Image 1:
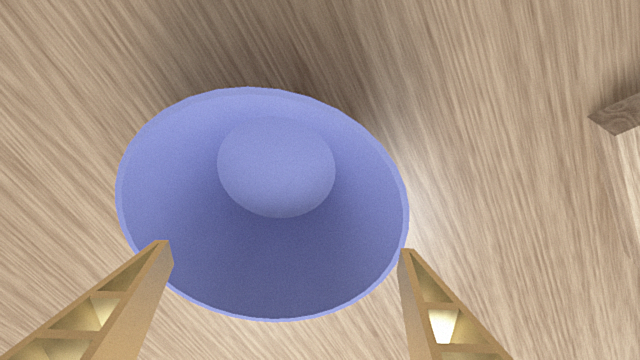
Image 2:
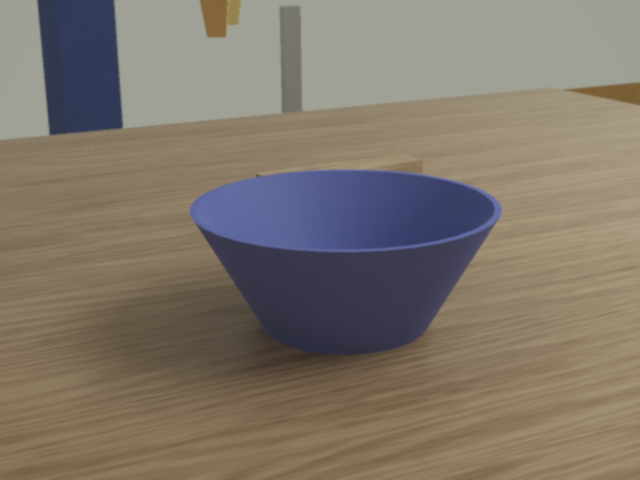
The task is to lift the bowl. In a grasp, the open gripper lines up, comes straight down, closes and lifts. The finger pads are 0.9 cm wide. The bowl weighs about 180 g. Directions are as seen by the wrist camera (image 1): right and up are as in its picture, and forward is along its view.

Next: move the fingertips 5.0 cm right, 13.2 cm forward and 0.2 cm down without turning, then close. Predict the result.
It swings in the fingers, since they grip too far from its center of mass.
